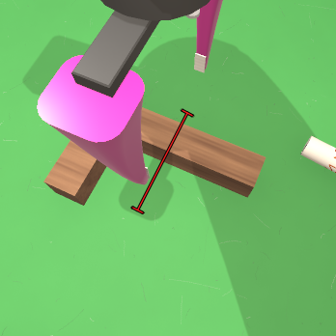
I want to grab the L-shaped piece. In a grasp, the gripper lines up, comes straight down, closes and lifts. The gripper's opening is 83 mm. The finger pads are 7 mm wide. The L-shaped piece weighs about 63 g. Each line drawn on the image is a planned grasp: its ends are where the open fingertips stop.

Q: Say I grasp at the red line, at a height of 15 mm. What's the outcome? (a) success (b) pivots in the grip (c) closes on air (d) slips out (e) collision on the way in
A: a
